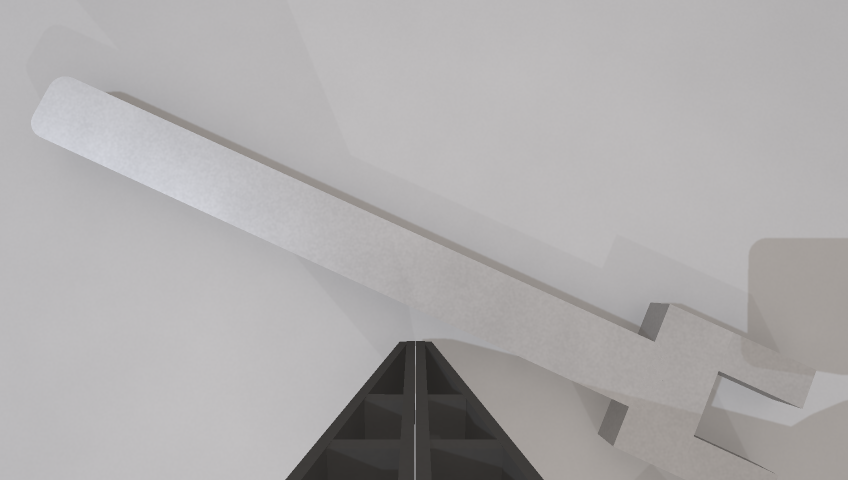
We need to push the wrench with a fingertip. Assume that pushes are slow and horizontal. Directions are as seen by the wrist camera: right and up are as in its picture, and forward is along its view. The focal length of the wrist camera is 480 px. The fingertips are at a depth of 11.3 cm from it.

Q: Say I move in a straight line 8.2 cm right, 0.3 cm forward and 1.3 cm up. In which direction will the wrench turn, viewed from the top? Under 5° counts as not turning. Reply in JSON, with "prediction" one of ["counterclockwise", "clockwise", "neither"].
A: {"prediction": "counterclockwise"}
